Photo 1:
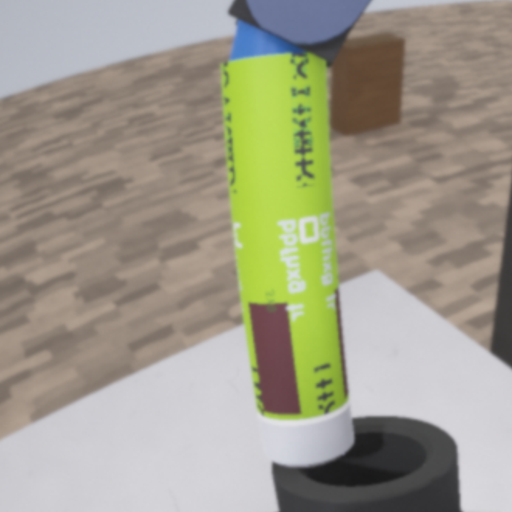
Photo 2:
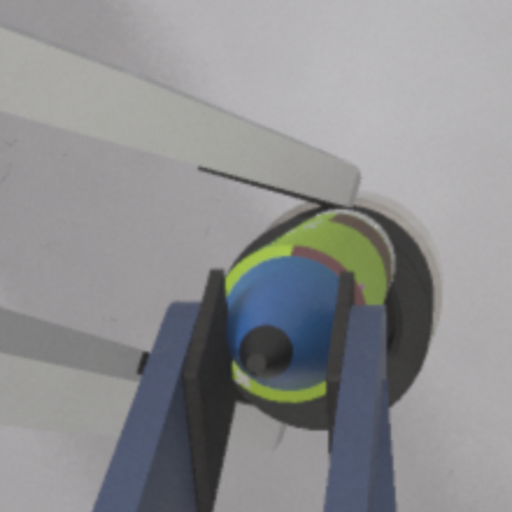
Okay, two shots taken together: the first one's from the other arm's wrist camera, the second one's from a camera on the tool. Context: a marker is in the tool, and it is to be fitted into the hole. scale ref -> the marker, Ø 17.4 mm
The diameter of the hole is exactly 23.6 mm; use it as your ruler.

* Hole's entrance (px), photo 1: (363, 452)
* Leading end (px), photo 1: (309, 448)
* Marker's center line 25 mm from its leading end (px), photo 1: (292, 320)
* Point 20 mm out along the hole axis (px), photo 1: (353, 351)
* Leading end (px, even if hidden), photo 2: (341, 262)
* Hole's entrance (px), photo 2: (323, 323)
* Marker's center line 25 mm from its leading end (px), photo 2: (327, 279)
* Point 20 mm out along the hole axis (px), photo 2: (310, 342)
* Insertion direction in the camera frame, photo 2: [-0.01, -0.02, 1.00]
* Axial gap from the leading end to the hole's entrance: 1 mm
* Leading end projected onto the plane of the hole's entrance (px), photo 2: (342, 262)
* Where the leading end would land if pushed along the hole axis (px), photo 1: (310, 453)
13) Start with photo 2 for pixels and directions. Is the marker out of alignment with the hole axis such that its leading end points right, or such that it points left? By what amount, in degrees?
0 degrees
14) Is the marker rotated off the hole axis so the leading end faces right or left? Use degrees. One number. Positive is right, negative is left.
0
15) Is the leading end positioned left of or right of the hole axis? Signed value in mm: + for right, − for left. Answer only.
3
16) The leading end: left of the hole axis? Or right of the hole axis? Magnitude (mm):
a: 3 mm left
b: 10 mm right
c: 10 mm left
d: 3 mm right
d
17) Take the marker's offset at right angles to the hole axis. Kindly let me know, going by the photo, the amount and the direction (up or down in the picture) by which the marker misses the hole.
Up, 10 mm
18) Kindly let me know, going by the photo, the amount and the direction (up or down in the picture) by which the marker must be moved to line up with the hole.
Down, 10 mm
